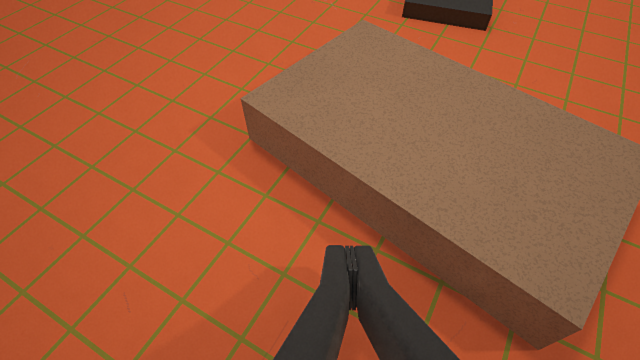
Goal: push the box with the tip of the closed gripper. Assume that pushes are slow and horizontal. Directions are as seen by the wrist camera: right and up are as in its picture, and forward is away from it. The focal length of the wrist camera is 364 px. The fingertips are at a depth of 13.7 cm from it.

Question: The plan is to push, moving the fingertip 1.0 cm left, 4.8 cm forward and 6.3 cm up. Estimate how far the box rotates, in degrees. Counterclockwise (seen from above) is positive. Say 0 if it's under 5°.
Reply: -20

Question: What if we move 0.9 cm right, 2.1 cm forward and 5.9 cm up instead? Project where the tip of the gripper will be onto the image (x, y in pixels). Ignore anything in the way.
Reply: [365, 115]

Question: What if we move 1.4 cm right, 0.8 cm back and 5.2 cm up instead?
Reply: [390, 120]
